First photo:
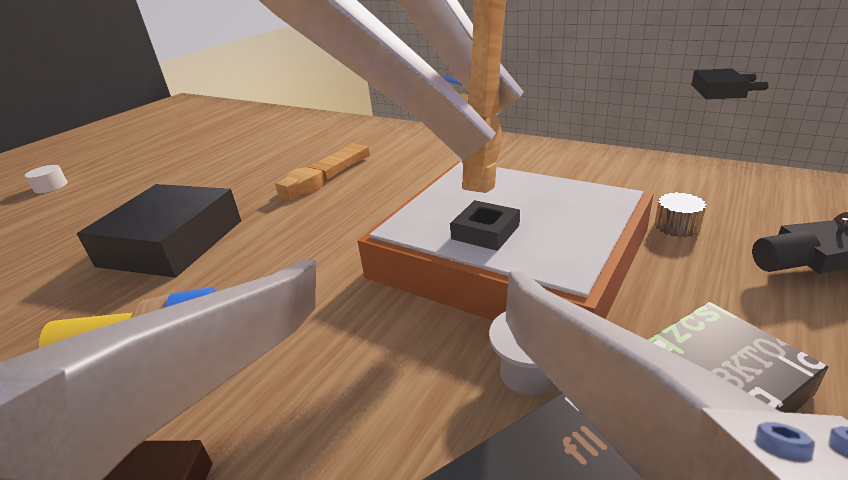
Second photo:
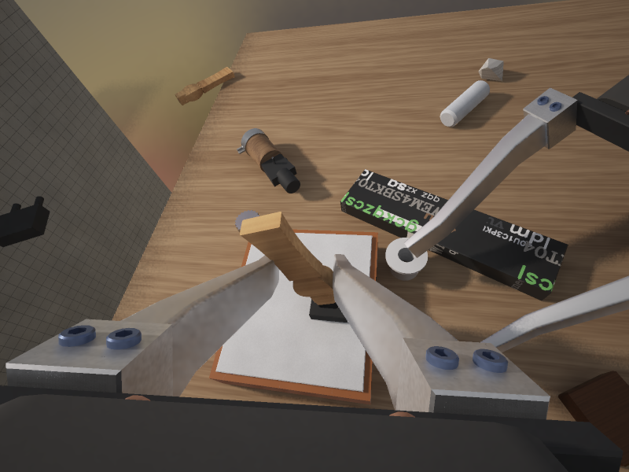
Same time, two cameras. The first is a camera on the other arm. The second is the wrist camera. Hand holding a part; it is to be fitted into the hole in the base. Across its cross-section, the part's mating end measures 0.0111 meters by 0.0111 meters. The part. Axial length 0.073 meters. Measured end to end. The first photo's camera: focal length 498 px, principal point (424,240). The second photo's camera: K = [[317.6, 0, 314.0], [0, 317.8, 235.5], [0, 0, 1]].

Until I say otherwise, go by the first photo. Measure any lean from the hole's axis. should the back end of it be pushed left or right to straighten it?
left
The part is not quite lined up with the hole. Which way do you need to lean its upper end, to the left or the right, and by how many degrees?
To the left, 5°
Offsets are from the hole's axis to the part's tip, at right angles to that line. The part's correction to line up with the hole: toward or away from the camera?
Toward
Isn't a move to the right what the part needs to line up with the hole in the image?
Yes
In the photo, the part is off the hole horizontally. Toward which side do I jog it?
The right side
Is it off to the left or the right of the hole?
left
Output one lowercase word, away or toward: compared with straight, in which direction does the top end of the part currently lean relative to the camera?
away
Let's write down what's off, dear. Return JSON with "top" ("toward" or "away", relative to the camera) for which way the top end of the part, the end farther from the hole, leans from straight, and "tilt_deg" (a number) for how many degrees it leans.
{"top": "away", "tilt_deg": 12}
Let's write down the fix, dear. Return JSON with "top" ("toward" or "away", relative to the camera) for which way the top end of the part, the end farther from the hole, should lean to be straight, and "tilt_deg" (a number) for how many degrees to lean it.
{"top": "toward", "tilt_deg": 12}
